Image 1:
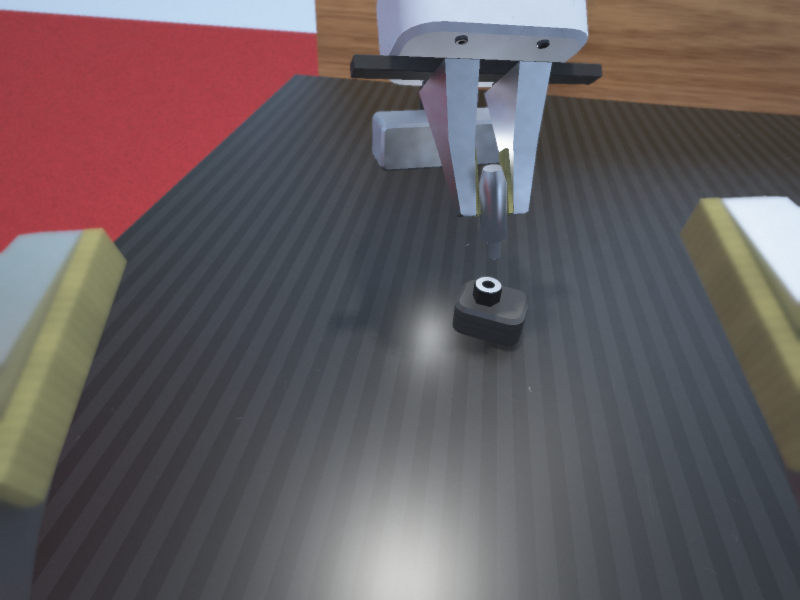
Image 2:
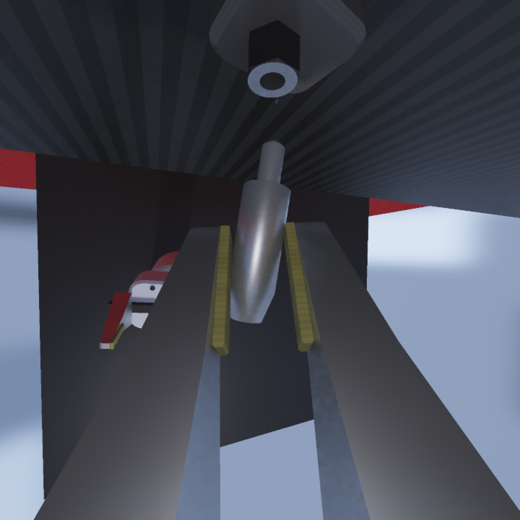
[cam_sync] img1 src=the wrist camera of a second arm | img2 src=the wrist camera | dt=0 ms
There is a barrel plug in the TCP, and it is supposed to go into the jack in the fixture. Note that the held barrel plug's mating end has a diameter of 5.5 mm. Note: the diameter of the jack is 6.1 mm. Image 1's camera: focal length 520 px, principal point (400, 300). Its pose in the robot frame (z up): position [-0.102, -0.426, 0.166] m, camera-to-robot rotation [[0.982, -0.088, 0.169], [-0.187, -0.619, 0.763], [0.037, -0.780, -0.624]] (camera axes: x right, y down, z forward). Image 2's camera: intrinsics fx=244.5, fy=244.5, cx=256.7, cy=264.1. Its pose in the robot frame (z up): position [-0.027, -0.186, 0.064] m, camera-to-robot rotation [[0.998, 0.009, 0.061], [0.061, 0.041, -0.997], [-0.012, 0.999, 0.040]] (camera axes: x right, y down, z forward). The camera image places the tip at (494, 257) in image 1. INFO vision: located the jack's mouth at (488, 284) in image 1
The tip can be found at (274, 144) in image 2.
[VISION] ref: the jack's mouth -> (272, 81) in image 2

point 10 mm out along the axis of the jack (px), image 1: (491, 266)
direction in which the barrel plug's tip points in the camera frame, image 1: [0.13, 0.80, 0.59]
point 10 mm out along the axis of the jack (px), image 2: (271, 124)
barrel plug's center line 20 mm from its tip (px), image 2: (260, 226)
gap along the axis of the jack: 15 mm
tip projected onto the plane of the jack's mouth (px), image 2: (275, 81)
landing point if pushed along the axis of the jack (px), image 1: (489, 284)
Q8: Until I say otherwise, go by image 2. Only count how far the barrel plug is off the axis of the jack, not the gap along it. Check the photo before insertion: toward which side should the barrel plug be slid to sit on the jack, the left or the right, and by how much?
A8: The left, 1 mm
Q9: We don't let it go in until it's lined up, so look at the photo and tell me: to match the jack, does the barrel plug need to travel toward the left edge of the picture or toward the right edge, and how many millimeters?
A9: Toward the left edge, 1 mm
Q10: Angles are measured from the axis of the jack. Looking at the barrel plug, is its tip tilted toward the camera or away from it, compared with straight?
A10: away
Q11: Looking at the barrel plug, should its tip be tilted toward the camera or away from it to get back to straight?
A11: toward
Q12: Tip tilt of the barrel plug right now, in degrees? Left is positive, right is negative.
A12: -8.2°
